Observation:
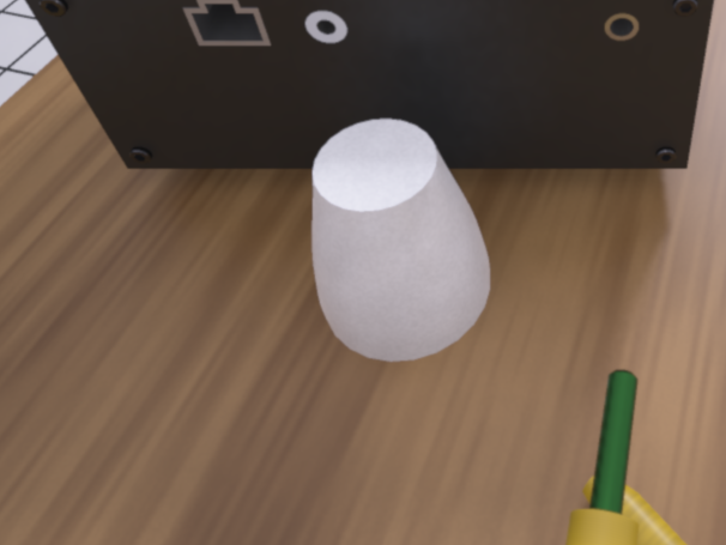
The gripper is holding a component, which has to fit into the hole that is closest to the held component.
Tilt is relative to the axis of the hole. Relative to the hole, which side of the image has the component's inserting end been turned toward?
Right

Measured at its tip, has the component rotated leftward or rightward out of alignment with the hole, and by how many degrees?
Rightward, 10°

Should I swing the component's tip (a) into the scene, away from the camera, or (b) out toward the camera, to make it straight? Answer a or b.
a

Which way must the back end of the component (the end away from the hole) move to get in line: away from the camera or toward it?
Toward it

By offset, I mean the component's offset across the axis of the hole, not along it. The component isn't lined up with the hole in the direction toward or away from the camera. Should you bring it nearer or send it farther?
Nearer

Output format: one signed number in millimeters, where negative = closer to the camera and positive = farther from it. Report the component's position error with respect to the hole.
2

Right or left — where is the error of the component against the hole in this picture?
Left

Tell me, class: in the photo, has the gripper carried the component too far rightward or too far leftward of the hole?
It has carried it too far leftward.
